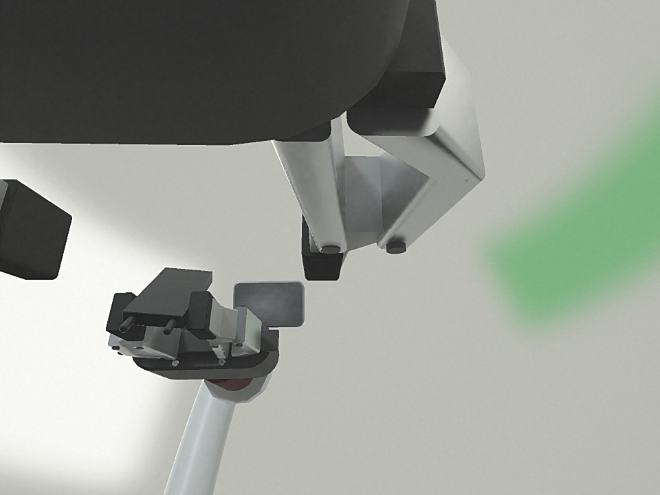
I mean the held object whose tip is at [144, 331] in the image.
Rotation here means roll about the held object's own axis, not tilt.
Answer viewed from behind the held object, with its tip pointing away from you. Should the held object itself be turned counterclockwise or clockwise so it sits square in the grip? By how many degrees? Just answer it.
6.6° clockwise
